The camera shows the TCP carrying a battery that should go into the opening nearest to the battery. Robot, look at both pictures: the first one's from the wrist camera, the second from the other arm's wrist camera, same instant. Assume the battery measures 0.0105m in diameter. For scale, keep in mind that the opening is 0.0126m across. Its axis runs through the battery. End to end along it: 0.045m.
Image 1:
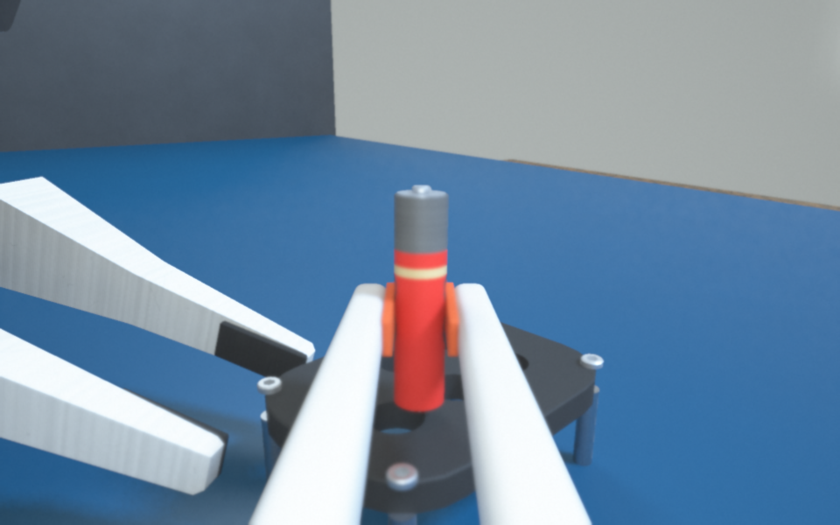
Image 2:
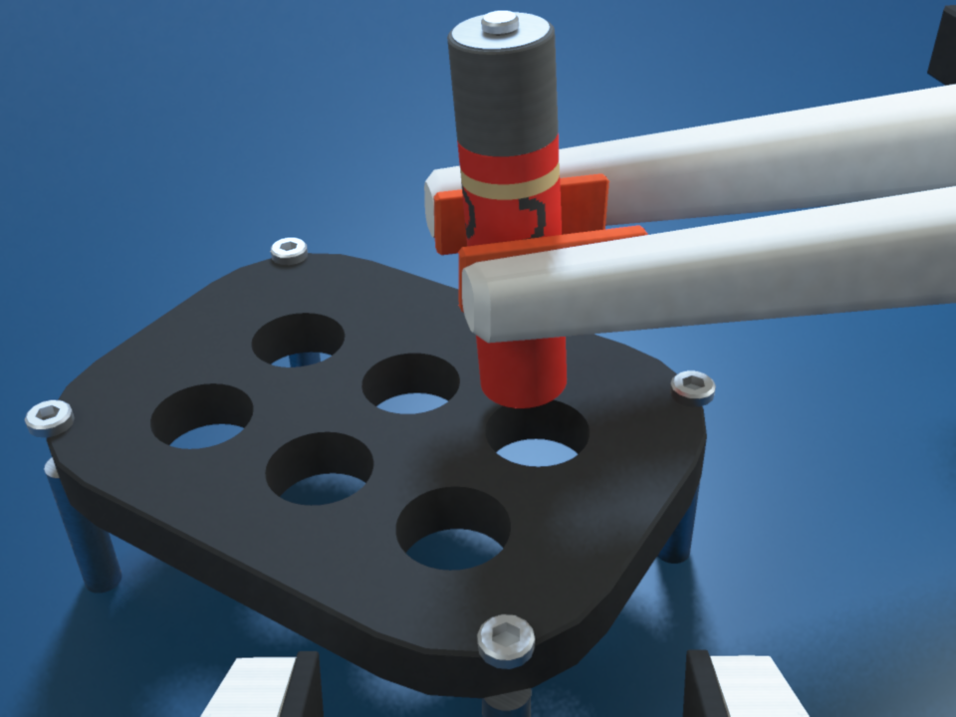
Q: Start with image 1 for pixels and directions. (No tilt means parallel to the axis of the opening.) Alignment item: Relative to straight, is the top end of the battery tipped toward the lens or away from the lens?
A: The top end is tipped 3° away from the lens.
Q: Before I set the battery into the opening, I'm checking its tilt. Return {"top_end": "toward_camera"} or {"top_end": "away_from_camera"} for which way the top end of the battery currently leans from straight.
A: {"top_end": "away_from_camera"}
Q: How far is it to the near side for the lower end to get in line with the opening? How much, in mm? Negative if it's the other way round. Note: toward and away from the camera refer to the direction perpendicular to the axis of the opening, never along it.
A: 0.3
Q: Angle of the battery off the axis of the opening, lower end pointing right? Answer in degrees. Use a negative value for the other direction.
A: -1
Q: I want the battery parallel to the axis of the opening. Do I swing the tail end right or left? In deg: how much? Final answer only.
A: 1° left
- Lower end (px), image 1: (418, 400)
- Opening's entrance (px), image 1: (395, 416)
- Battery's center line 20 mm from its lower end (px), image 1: (419, 310)
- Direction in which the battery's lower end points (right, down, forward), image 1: [-0.01, 0.97, 0.24]
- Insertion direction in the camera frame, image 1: [0.00, 0.96, 0.29]
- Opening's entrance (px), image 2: (537, 430)
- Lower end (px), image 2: (523, 382)
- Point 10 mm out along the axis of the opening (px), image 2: (538, 364)
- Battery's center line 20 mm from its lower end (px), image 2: (514, 241)
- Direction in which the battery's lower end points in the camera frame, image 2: [0.08, 0.79, 0.60]
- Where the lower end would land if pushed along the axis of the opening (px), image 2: (523, 406)
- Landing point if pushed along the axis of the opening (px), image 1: (418, 416)
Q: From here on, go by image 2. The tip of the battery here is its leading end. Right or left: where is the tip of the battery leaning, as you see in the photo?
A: right
